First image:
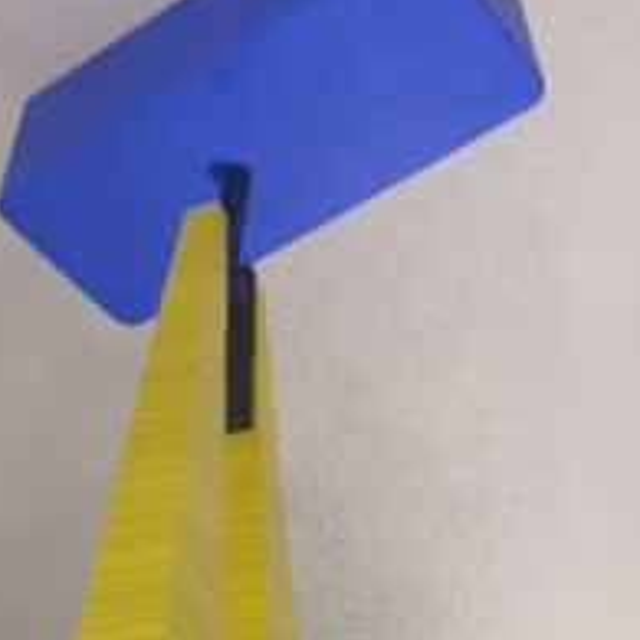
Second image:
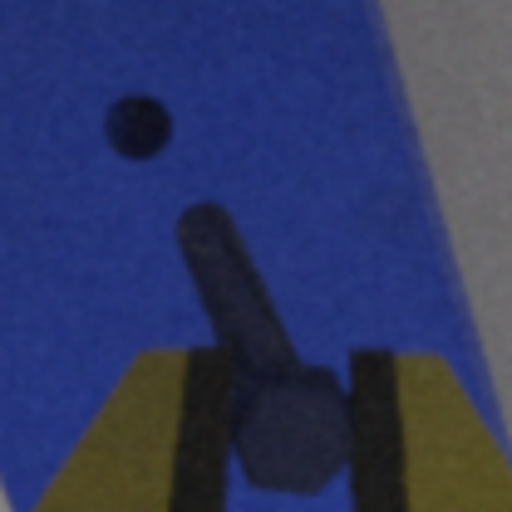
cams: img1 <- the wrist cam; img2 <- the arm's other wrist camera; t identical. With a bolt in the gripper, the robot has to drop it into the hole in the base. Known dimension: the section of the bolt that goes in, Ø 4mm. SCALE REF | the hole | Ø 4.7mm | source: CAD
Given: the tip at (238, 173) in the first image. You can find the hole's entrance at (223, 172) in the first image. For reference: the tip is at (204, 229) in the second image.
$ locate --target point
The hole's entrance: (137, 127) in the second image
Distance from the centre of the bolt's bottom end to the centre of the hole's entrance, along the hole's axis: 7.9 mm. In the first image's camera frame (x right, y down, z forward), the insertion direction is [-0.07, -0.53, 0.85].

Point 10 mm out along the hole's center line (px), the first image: (220, 214)
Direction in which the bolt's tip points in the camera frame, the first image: [-0.03, -0.37, 0.93]
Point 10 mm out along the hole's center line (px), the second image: (126, 172)
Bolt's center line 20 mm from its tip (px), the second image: (255, 345)
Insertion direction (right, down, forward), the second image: [-0.01, -0.39, 0.92]
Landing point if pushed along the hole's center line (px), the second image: (209, 191)
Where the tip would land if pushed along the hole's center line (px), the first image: (240, 141)

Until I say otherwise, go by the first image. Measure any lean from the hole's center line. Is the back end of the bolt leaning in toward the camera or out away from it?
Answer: toward

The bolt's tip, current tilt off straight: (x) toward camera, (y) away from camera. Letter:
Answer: y

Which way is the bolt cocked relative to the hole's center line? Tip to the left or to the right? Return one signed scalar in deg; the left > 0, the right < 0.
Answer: -4

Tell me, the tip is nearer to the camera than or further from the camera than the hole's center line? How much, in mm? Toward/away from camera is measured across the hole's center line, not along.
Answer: 6 mm nearer

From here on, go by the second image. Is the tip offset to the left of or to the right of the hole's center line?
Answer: Right
